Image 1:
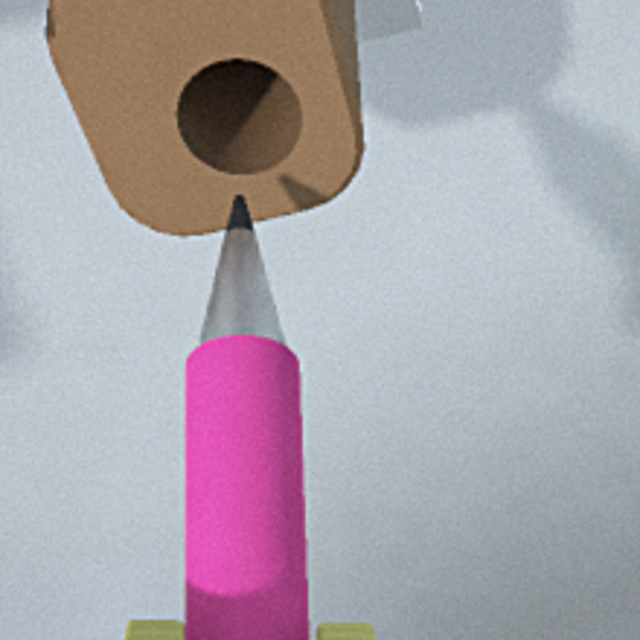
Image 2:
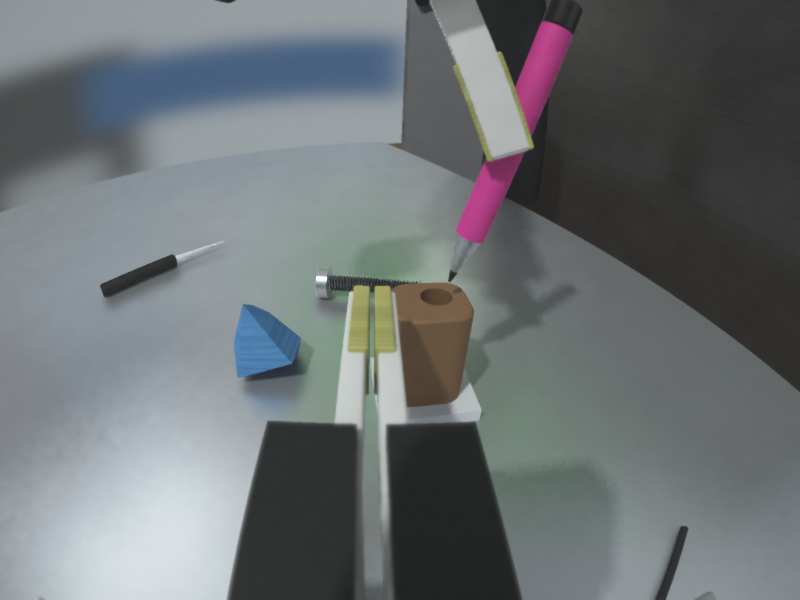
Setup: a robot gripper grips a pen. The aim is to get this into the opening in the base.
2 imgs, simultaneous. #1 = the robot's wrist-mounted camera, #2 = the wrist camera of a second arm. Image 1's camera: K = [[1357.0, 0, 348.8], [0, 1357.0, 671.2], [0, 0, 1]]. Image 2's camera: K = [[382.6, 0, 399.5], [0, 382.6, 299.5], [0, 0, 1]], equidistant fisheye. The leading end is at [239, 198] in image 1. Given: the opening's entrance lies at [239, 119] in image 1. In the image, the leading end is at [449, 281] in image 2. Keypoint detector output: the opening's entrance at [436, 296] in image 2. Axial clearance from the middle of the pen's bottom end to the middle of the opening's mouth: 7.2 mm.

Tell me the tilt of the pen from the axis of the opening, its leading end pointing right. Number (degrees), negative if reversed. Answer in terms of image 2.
-16
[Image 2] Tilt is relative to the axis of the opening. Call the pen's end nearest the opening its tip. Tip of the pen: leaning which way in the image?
Left
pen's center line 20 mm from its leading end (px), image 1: [242, 371]
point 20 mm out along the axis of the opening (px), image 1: [236, 241]
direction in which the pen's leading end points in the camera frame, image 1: [-0.04, -0.94, 0.35]
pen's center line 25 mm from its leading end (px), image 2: [475, 222]
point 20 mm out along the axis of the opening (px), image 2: [441, 248]
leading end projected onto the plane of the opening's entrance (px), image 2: [447, 297]
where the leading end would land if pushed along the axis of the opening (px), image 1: [240, 157]
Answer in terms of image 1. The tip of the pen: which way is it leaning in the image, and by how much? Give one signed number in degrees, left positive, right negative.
2°
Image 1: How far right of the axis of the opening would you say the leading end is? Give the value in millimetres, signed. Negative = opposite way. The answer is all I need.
+0.2
